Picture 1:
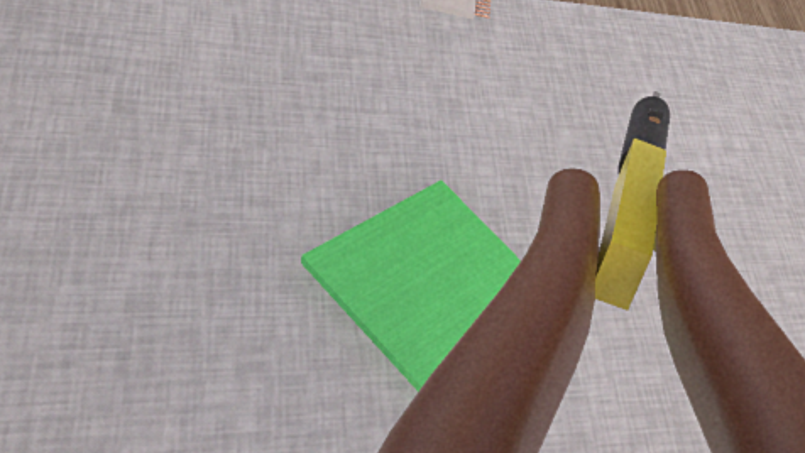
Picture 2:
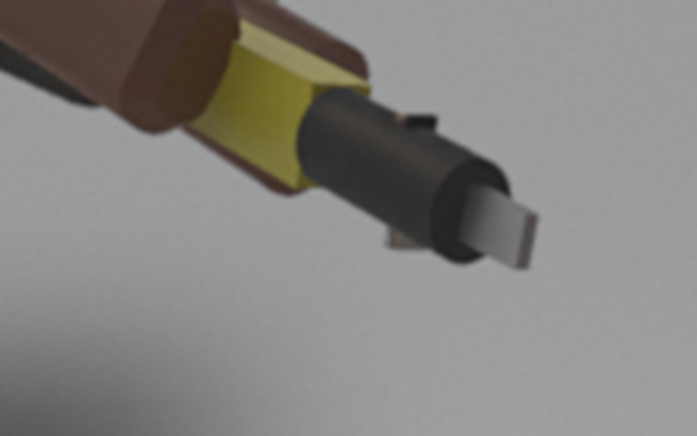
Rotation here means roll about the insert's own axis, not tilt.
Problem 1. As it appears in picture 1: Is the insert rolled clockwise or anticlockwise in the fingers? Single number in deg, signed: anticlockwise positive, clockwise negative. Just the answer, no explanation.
-19.9
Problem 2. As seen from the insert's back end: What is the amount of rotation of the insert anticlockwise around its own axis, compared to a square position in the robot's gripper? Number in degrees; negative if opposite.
-19.9
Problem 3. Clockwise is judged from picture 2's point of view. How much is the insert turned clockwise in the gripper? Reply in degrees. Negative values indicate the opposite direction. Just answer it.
-19.9
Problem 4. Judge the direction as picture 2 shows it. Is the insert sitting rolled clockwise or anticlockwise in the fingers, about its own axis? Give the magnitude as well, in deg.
19.9 deg anticlockwise
